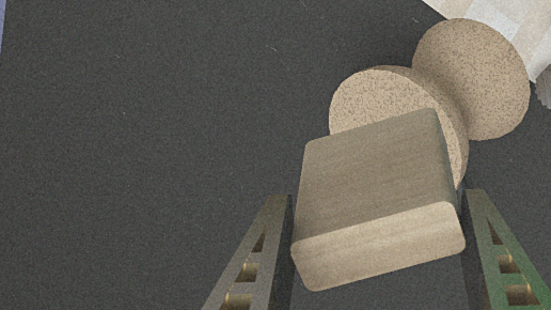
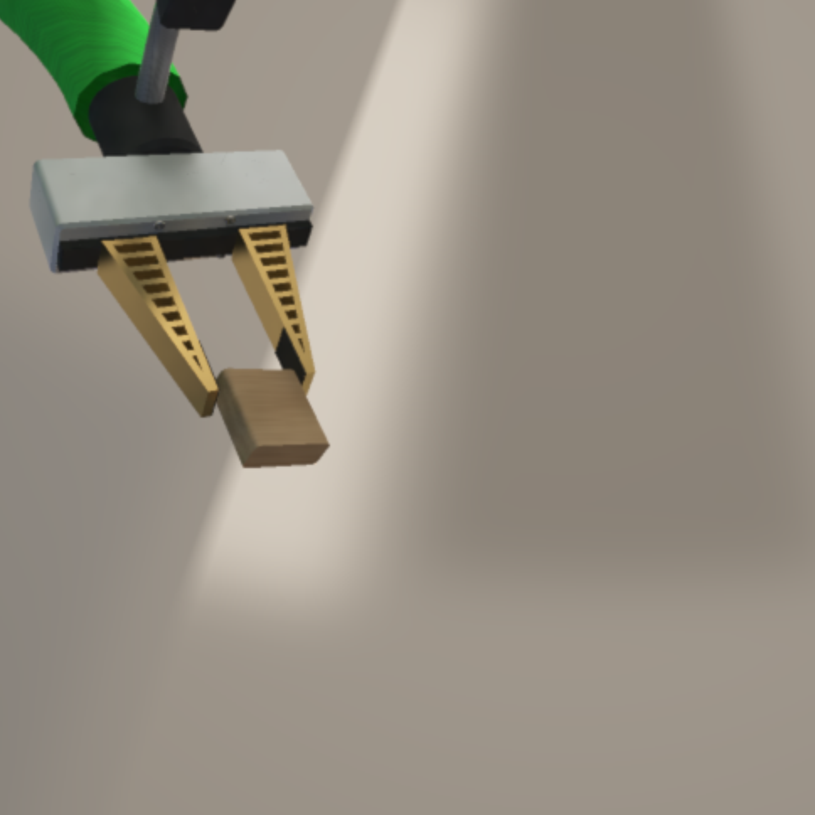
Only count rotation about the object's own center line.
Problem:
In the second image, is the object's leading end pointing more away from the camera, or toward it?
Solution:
Toward
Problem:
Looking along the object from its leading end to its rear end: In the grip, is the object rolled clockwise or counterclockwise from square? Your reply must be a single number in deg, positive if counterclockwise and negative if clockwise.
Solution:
-17
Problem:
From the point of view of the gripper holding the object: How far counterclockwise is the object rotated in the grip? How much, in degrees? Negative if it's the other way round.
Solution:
17
